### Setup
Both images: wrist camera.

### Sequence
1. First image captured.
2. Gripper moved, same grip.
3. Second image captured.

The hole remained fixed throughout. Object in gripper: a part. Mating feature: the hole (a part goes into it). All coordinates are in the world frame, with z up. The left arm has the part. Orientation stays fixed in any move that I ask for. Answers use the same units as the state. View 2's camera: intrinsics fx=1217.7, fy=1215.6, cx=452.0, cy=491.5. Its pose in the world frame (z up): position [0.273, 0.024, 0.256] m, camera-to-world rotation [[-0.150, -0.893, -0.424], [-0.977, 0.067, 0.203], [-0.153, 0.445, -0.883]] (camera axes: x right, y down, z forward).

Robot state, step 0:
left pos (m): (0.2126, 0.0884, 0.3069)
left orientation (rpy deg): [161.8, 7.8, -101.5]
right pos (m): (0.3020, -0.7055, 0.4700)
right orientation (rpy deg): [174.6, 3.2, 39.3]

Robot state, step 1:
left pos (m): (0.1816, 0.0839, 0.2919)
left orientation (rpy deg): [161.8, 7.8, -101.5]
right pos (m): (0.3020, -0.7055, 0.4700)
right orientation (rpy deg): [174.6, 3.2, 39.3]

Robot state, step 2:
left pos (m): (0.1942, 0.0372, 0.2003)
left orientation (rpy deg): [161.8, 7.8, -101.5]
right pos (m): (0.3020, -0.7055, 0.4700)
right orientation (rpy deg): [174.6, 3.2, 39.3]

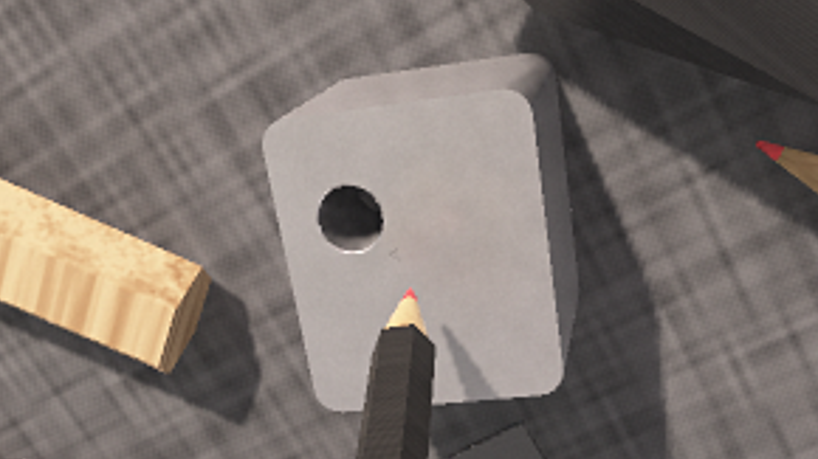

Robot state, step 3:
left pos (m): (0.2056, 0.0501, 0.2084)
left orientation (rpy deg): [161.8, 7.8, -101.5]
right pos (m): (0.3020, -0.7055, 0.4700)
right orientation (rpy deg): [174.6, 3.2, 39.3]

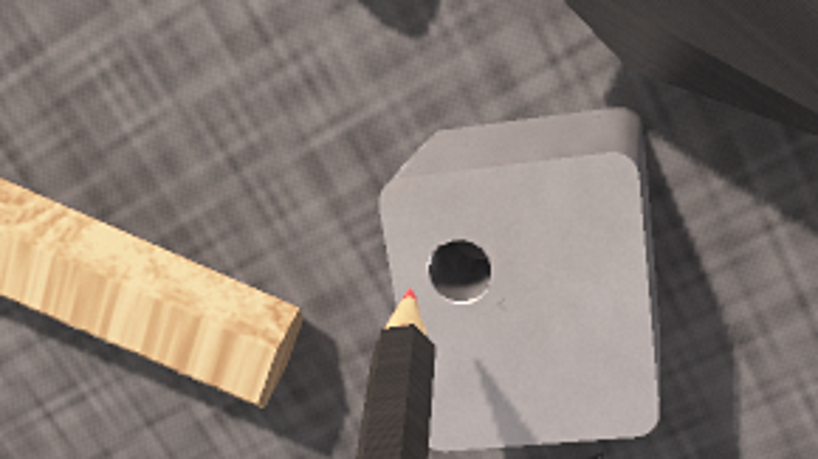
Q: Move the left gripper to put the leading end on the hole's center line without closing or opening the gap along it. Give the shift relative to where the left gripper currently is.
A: (-0.0022, -0.0043, 0.0000)

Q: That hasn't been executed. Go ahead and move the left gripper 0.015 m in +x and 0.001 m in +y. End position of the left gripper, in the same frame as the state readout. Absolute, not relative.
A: (0.2206, 0.0511, 0.2084)
